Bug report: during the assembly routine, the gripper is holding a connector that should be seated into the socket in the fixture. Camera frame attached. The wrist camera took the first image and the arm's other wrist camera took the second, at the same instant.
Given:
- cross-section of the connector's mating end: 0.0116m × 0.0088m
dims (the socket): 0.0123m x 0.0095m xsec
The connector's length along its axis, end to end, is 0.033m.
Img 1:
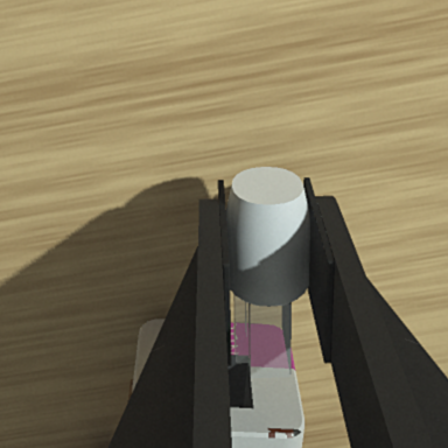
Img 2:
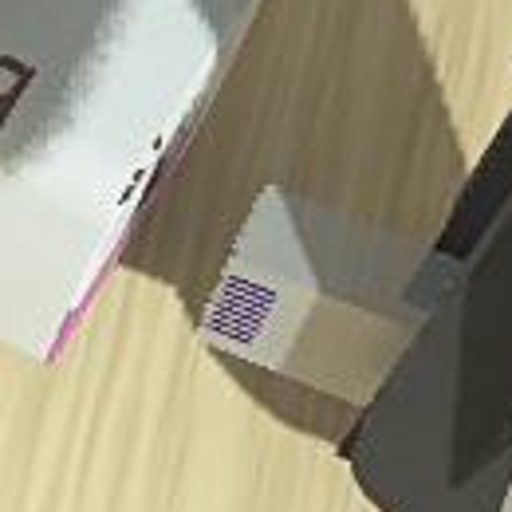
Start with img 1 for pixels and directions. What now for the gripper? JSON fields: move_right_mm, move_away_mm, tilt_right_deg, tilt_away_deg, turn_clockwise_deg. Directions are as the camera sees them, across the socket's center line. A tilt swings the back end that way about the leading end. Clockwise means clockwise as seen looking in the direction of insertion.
{"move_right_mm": -5.8, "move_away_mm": 0.9, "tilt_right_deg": 5, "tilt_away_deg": 3, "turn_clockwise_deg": 1}
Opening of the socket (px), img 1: (230, 379)
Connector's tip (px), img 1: (266, 352)
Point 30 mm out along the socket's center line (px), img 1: (244, 231)
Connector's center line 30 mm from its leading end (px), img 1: (267, 201)
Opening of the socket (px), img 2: (159, 168)
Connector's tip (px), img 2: (227, 262)
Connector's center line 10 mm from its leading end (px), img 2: (359, 315)
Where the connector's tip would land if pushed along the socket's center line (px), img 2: (130, 211)
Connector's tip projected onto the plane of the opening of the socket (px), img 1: (262, 389)
